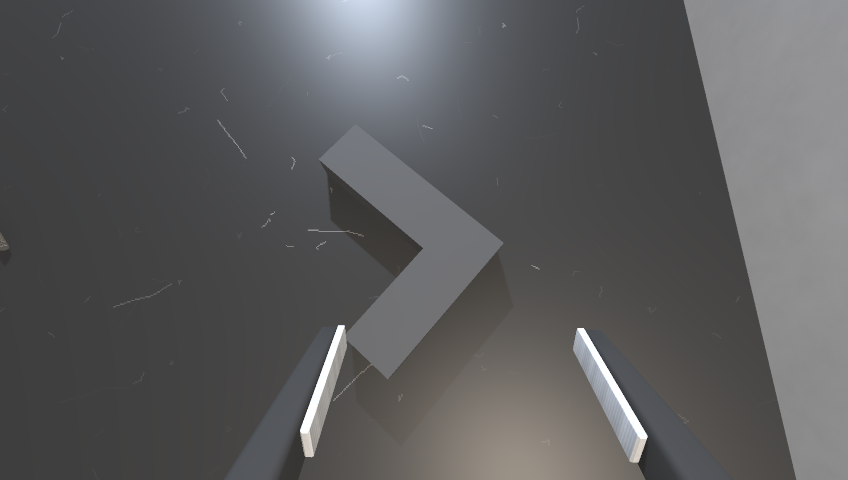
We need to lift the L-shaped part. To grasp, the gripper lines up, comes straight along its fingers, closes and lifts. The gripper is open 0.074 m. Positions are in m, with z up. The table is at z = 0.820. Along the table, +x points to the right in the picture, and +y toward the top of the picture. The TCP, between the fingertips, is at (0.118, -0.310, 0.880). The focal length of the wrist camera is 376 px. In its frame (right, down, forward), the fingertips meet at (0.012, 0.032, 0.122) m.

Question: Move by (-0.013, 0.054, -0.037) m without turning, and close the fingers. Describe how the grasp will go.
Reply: The fingers miss it, and close on air.

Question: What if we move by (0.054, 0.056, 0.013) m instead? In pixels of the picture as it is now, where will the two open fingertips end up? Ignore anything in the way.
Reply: (509, 159) and (736, 160)

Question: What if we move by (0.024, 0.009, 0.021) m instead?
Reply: (418, 299) and (688, 302)

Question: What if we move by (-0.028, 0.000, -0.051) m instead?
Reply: (308, 338) and (470, 340)

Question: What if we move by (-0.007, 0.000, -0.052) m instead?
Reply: (354, 338) and (516, 340)

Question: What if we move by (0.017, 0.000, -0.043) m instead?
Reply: (406, 337) and (577, 339)

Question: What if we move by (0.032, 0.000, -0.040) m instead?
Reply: (439, 338) and (614, 340)

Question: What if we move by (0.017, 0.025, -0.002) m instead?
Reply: (399, 262) and (613, 264)
